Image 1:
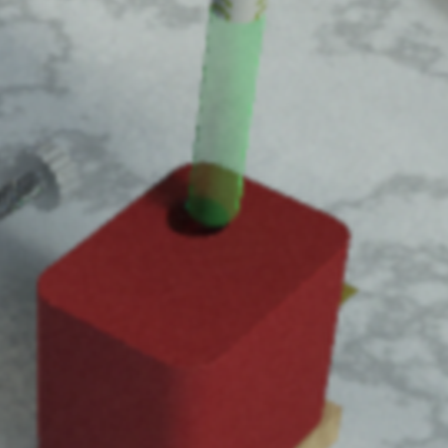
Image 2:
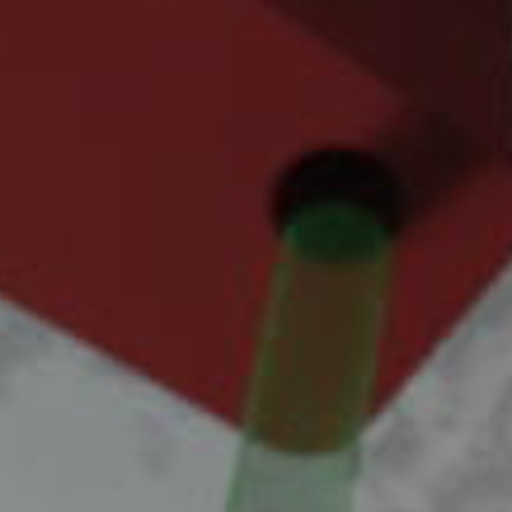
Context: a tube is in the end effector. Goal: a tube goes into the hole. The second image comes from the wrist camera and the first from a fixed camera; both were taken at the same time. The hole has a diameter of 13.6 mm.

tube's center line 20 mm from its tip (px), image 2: [318, 348]
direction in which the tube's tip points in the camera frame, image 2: [0.07, -0.65, 0.76]
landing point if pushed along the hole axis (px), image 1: [211, 217]
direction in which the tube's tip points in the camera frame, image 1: [0.00, 0.63, 0.78]
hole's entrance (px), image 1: [196, 216]
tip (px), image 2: [338, 242]
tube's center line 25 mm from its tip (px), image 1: [223, 120]
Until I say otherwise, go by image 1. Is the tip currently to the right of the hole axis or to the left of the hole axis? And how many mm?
3.5 mm right
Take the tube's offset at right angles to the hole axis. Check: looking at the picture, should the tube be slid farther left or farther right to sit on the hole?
Farther left
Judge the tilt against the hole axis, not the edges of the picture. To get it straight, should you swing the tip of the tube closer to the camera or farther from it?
closer
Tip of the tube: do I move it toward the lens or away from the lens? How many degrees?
Toward the lens, 3.8°
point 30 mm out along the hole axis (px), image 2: [328, 360]
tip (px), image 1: [212, 210]
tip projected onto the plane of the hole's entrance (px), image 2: [338, 234]
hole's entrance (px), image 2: [337, 205]
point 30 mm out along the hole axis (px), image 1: [204, 102]
